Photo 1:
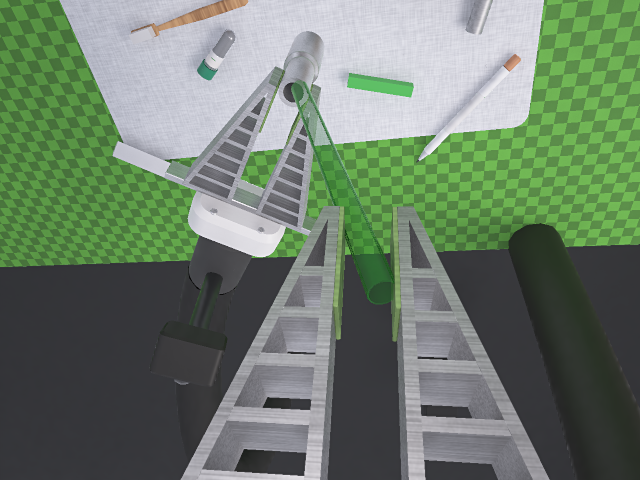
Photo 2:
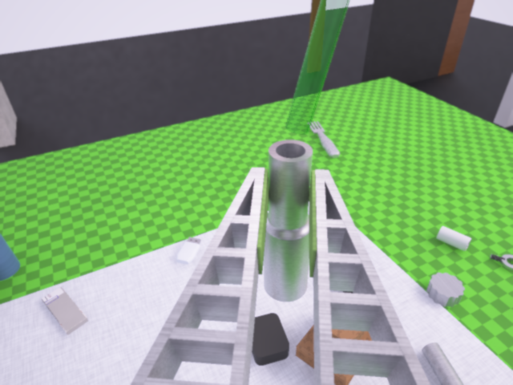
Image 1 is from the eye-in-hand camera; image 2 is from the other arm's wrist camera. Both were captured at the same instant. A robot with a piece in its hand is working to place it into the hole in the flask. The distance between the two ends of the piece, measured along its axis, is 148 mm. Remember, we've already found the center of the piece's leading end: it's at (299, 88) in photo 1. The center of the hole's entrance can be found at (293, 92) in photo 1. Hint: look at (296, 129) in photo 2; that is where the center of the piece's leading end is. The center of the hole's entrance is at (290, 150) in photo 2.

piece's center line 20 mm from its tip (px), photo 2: (313, 74)
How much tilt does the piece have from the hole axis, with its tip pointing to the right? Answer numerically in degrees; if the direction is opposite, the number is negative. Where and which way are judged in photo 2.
-13.3
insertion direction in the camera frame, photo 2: [0.02, 0.80, 0.59]
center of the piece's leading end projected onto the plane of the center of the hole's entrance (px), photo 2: (296, 142)
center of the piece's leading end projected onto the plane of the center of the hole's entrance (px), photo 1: (300, 84)
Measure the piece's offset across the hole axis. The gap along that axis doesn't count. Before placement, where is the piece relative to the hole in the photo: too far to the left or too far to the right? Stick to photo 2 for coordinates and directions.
It's too far to the right.
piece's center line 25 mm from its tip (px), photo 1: (307, 108)
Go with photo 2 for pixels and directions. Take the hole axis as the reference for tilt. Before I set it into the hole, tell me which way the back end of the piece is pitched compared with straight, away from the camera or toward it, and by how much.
Away from the camera by 7.7°
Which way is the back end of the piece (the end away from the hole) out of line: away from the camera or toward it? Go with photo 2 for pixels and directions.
Away from the camera
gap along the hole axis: 5.4 mm
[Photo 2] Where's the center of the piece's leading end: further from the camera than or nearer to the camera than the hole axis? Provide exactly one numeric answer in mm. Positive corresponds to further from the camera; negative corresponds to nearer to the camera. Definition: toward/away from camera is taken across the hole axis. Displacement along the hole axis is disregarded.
5.6
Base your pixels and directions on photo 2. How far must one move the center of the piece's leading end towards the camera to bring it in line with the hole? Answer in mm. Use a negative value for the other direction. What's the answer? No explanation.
5.6
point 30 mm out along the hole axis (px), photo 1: (284, 117)
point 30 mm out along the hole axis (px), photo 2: (293, 66)
